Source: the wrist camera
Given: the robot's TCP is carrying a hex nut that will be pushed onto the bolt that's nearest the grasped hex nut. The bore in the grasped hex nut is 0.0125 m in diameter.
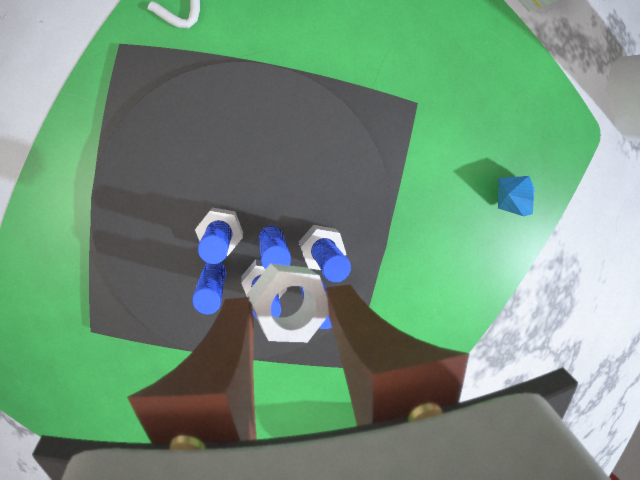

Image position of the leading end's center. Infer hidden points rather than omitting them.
(283, 297)
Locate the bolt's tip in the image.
(276, 259)
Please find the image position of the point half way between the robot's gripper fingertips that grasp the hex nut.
(289, 303)
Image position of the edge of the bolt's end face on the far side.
(279, 273)
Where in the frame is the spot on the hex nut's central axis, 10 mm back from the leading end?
(293, 308)
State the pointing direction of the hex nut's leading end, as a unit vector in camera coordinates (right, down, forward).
[-0.35, -0.14, 0.92]
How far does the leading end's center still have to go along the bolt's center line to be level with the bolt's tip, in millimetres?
37 mm
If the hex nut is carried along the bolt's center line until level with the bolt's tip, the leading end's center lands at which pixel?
(275, 259)
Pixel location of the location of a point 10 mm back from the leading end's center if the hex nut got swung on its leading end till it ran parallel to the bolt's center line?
(287, 312)
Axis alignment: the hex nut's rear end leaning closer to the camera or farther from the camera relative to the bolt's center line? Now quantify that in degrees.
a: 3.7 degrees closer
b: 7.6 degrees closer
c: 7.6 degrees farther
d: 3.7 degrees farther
a
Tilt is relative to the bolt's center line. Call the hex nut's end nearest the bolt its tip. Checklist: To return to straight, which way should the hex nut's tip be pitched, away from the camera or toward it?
The tip should be pitched 3.7° toward the camera.
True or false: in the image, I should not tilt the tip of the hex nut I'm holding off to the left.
True
